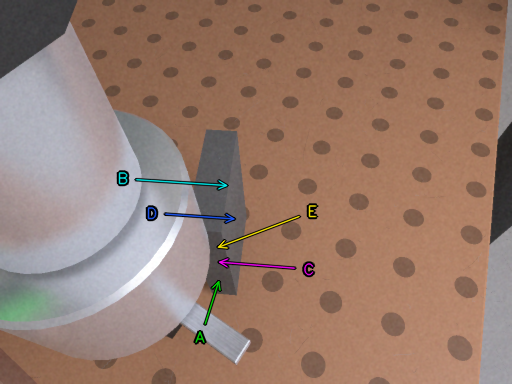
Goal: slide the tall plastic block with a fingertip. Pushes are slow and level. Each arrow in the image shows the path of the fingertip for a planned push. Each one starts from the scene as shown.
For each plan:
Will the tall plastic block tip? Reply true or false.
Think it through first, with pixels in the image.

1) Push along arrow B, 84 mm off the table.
Center of mass: [223, 221]
Path: [136, 179] to [226, 185]
The push is 84 mm up, and the edge of the base is 10 mm past the center of mass.
Tipping takes table friction over about 0.1, and most tables have more.
Answer: true

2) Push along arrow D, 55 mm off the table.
Center of mass: [223, 221]
Path: [165, 214] to [233, 218]
The push is 55 mm up, and the edge of the base is 9 mm past the center of mass.
Tipping takes table friction over about 0.2, and most tables have more.
Answer: true
